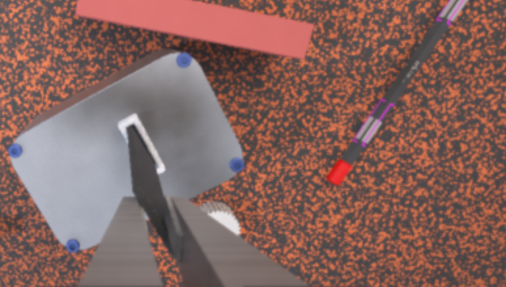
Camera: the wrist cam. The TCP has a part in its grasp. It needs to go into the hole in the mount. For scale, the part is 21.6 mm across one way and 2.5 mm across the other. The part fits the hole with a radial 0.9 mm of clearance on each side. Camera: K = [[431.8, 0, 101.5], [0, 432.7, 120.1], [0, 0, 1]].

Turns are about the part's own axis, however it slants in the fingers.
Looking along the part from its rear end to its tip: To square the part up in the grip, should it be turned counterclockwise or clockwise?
Clockwise
